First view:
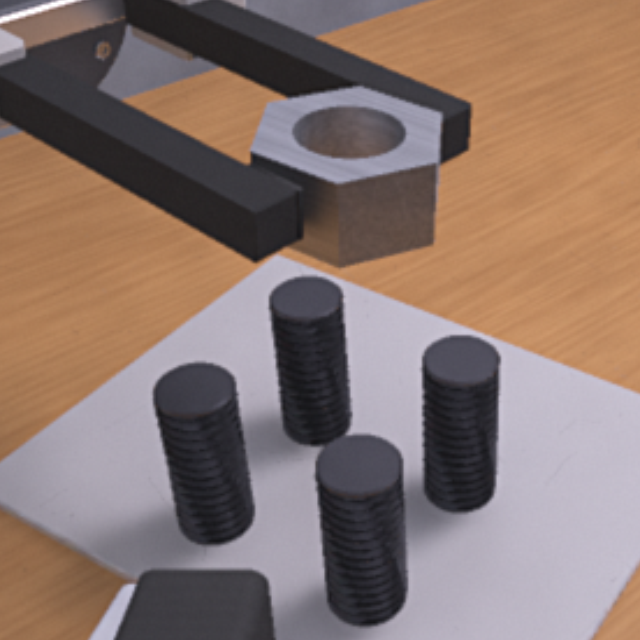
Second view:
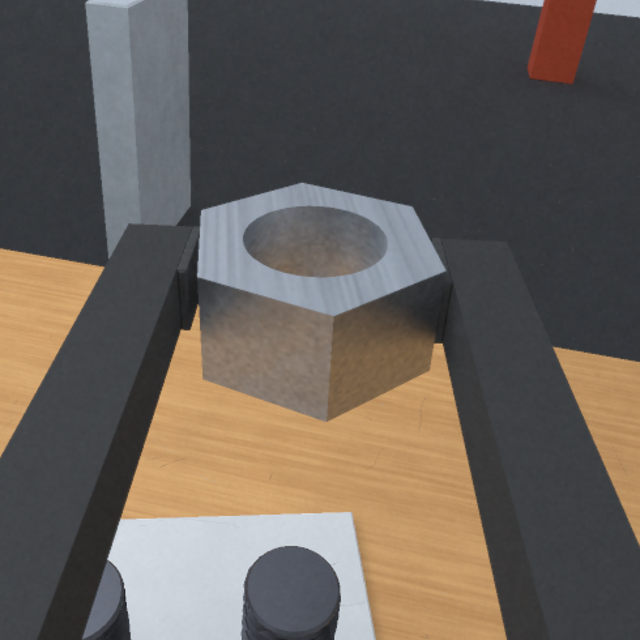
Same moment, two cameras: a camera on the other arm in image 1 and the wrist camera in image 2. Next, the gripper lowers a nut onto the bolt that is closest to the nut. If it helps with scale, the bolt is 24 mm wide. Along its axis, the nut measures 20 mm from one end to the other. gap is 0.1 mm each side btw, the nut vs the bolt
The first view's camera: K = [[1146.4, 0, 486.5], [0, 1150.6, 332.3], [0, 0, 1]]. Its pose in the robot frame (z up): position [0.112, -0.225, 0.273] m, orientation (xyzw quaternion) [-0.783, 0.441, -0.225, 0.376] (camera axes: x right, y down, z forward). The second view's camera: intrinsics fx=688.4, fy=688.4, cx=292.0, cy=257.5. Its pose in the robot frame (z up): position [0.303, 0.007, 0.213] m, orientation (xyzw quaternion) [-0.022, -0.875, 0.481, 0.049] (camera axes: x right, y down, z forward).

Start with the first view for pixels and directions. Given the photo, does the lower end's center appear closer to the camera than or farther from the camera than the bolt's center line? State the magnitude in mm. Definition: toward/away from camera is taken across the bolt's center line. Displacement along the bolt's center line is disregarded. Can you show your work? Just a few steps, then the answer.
The first view: lower end at [350, 214], bolt at [358, 462]
The second view: lower end at [310, 336], bolt at [293, 586]
Let g be the gap along the axis, d the offset away from the first view's camera, and s the offset to the right in the first view
s ≈ 1.8 mm
In the first view it looks 55.0 mm out along the axis: 0.72 g + 0.7 d = 55.0
In the second view it looks 41.3 mm out along the axis: 0.54 g - 0.64 d + 0.55 s = 41.3
Solving: g = 75.6 mm, d = 0.8 mm
Final answer: 0.8 mm farther
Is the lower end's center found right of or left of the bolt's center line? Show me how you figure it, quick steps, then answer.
Lower end at [350, 214], bolt at [358, 462]
Gap along the axis ≈ 76.1 mm
Pushed straight on, it lands at [365, 459]
Its miss has a component of 6.7 px right
Scale that way ≈ 3.81 px/mm
Offset = 6.7 / 3.81 = 1.8 mm
Final answer: Right
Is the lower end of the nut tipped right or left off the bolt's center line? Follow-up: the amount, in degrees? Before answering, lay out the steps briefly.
Lower end at [350, 214]
20 mm back along its center line: [349, 133]
If it were straight, that would be at [345, 133]
The difference has a component of 4.2 px right
At about 4.72 px/mm, that's 4.2 / 4.72 = 0.9 mm
Its top leans asin(0.9 / 20) = 3° that way, so its lower end points left
Final answer: 3° left
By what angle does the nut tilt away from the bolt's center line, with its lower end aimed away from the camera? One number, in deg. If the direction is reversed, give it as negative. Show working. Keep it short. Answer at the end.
Lower end at [350, 214]
20 mm back along its center line: [349, 133]
If it were straight, that would be at [345, 133]
The difference has a component of 0.6 px farther from the camera
At about 2.26 px/mm, that's 0.6 / 2.26 = 0.3 mm
Its top leans asin(0.3 / 20) = 1° that way, so its lower end points closer to the camera
Final answer: -1
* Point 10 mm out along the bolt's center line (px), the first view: [357, 434]
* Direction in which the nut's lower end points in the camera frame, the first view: [-0.06, 0.80, 0.60]
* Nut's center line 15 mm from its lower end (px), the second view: [314, 266]
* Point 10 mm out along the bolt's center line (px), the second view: [295, 561]
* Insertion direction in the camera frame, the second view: [-0.06, 0.84, 0.53]
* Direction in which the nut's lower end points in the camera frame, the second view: [-0.03, 0.86, 0.51]
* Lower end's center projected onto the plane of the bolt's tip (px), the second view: [285, 583]
